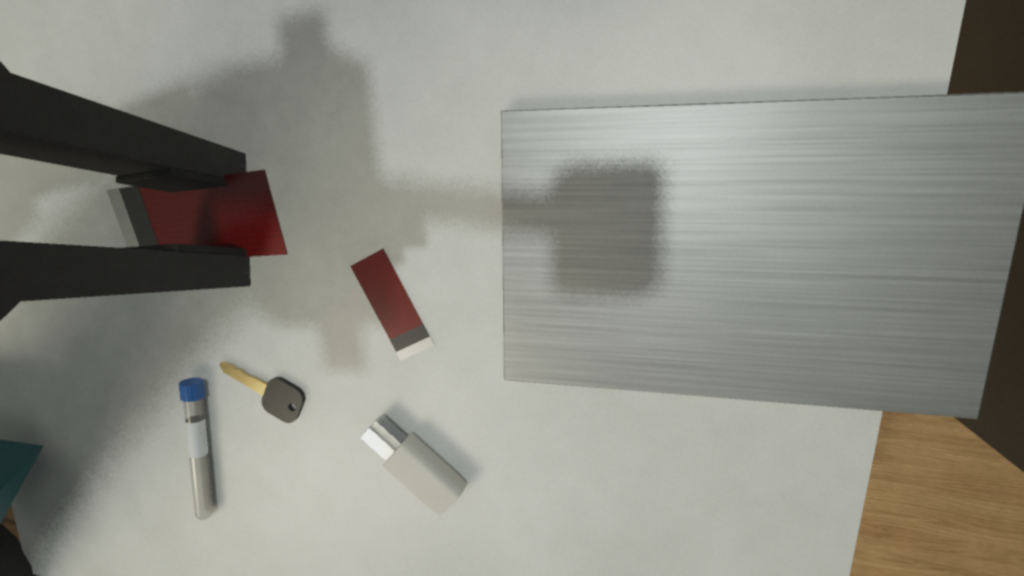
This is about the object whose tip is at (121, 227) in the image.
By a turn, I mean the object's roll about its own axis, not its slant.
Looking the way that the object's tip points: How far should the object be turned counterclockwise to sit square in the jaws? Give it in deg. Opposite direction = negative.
-18

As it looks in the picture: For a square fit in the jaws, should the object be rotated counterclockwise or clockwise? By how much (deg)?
18° clockwise

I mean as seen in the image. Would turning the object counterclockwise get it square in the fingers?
no
